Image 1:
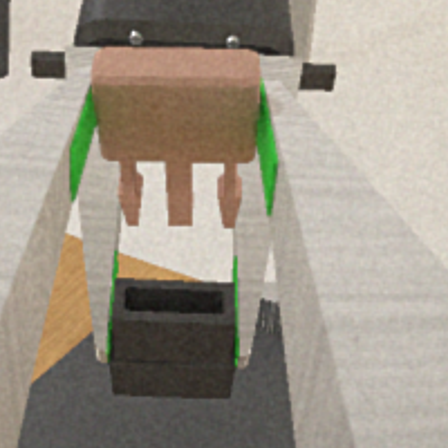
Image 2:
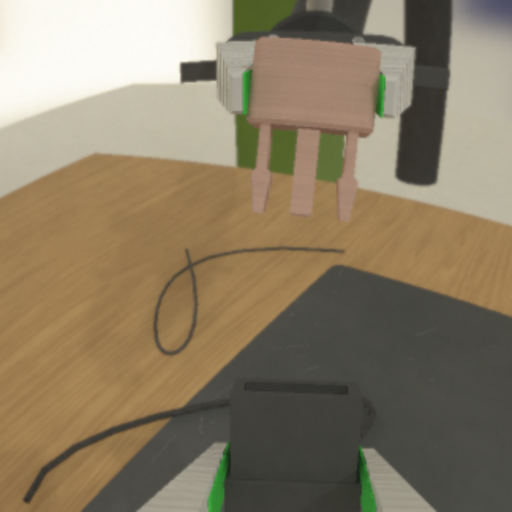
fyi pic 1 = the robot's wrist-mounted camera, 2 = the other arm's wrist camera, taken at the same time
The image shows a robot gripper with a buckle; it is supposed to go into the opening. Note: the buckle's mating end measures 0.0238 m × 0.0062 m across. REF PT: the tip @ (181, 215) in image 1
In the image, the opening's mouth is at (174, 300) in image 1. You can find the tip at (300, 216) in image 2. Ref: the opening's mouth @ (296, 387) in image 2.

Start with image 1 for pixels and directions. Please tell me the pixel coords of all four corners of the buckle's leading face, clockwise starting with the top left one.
(129, 202), (234, 204), (234, 228), (126, 226)
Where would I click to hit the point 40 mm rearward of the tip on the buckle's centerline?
(175, 64)
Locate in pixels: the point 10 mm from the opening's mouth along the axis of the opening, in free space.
(175, 278)
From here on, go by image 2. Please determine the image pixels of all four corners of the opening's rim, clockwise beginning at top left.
(245, 381), (348, 385), (350, 394), (242, 390)
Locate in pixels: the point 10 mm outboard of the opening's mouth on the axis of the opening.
(298, 346)
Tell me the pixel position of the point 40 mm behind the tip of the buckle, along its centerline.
(318, 47)
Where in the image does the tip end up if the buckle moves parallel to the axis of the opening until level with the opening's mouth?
(293, 382)
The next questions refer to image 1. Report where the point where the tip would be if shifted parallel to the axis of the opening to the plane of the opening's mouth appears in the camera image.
(177, 314)
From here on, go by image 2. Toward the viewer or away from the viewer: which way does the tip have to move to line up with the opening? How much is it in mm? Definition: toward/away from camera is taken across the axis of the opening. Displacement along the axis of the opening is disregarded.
Toward, 3.9 mm
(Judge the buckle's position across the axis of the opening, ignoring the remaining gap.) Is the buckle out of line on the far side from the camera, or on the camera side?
On the far side from the camera, 3.9 mm.
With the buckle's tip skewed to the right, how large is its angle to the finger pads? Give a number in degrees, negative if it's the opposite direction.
-4
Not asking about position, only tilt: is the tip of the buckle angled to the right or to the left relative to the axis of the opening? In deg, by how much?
Left, 3 degrees
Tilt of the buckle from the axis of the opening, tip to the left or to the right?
Left
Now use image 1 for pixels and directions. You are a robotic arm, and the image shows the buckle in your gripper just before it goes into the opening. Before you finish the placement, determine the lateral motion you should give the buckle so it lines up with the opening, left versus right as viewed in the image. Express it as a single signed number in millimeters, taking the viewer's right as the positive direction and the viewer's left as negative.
-0.8 mm
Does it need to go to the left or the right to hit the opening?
left
